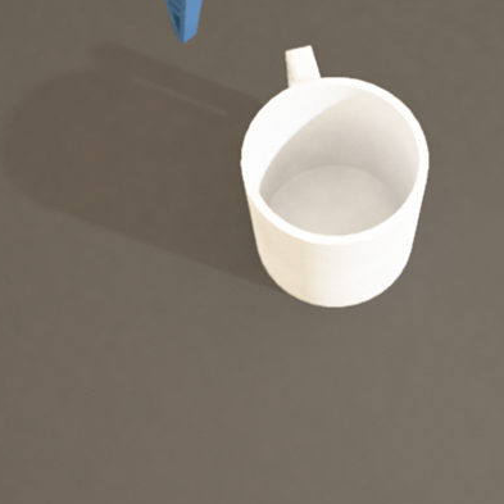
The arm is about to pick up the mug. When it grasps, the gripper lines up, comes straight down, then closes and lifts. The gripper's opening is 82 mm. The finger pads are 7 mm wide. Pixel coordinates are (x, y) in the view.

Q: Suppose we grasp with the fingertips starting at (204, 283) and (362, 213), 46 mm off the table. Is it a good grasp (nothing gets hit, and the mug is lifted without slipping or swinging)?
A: Yes.
